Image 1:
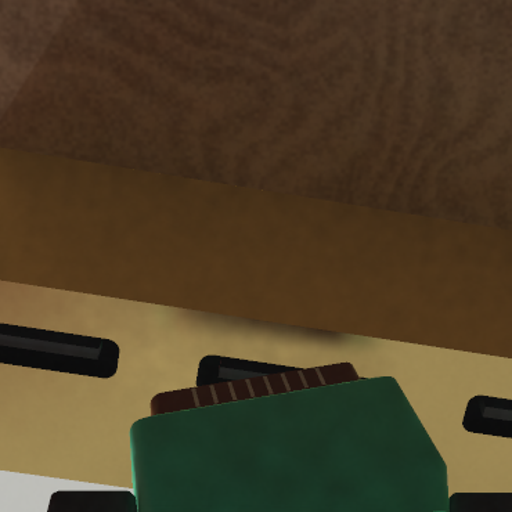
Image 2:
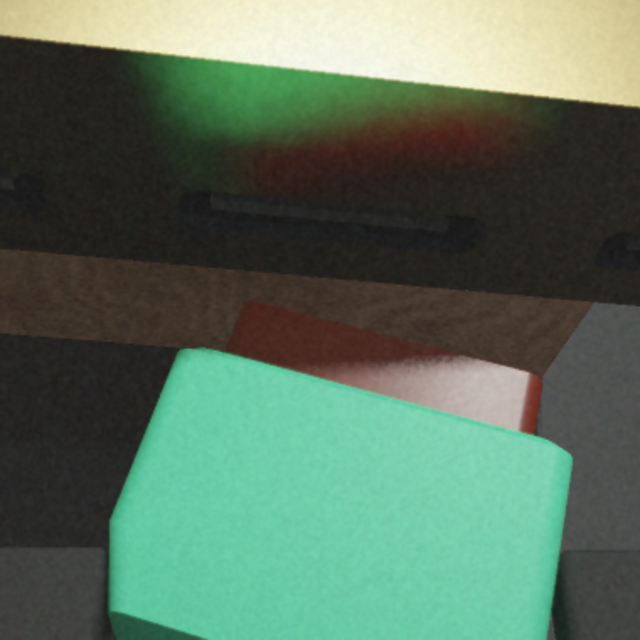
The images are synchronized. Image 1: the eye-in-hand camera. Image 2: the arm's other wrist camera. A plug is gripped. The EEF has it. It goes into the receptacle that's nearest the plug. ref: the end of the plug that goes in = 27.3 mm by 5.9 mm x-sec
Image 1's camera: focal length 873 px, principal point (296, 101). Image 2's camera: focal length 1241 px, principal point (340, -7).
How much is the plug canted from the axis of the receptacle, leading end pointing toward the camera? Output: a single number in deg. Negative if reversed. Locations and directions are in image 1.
+3
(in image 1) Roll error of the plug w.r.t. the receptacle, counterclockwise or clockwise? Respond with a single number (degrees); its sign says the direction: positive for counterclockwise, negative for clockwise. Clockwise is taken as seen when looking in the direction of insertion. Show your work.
Across its leading end, its midline runs from (150, 412) to (353, 377)
Matched to the receptacle, that would run from (151, 397) to (351, 391)
So it's rolled about 9° counterclockwise
Answer: +9
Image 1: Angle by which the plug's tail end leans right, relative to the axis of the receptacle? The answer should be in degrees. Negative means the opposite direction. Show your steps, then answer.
Leading end at (255, 394)
10 mm back along its center line: (273, 447)
If it were straight, that would be at (251, 446)
The difference has a component of 22.1 px right
At about 8.28 px/mm, that's 22.1 / 8.28 = 2.7 mm
Its tail end leans asin(2.7 / 10) = 16° that way, so its leading end points left
Answer: +16
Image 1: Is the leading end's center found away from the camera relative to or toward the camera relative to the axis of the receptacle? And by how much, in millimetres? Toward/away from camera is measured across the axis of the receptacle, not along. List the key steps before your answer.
Image 1: leading end at (255, 394), receptacle at (293, 386)
Image 2: leading end at (388, 351), receptacle at (331, 223)
Let g be the gap along the axis, d the offset away from image 1's camera, and s the offset to the right in image 1
s ≈ -5.3 mm
In image 1 it looks 0.9 mm out along the axis: 0.59 g + 0.81 d + 0.03 s = 0.9
In image 2 it looks 11.1 mm out along the axis: 0.85 g - 0.52 d - 0.01 s = 11.1
Solving: g = 9.5 mm, d = -5.6 mm
Answer: toward, 5.6 mm
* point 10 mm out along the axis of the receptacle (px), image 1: (294, 433)
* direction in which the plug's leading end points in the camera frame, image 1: [-0.27, -0.35, 0.90]
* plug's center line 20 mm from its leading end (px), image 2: (327, 576)
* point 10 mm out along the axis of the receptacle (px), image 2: (330, 325)
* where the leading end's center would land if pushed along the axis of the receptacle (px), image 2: (386, 255)
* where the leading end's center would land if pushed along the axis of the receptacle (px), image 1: (257, 352)
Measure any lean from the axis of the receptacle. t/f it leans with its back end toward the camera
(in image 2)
true
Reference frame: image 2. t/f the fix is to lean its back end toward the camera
false
